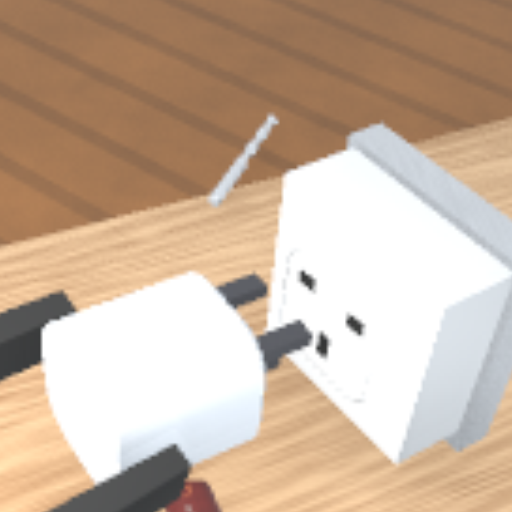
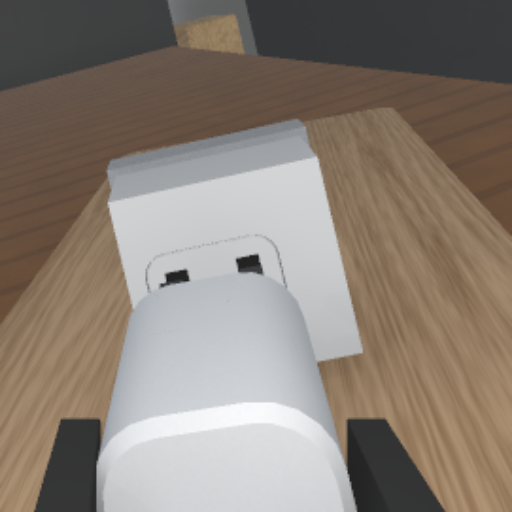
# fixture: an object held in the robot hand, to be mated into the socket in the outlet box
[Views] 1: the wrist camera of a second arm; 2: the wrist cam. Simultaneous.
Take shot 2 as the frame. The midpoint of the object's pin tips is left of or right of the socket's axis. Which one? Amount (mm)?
Left, 0.6 mm

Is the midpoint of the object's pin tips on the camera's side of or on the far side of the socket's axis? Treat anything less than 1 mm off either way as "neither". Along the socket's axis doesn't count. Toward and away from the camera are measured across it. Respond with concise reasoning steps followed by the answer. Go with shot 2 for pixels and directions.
Shot 2: leading end at (220, 314), socket at (220, 301)
Shot 1: leading end at (280, 333), socket at (326, 327)
Let g be the gap along the axis, d the offset away from shot 2's camera, and s the offset to the right in shot 2
s ≈ -0.6 mm
In shot 2 it looks 3.0 mm out along the axis: 0.48 g + 0.88 d = 3.0
In shot 1 it looks 12.2 mm out along the axis: 0.85 g + 0.45 d - 0.29 s = 12.2
Solving: g = 17.4 mm, d = -6.1 mm
Answer: Camera's side
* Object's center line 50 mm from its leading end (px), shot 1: (122, 395)
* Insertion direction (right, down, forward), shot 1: [0.83, -0.42, 0.37]
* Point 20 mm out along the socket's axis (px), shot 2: (226, 342)
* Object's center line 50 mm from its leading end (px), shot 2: (226, 469)
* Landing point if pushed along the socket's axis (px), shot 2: (215, 281)
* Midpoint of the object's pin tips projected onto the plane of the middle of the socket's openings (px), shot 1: (329, 311)
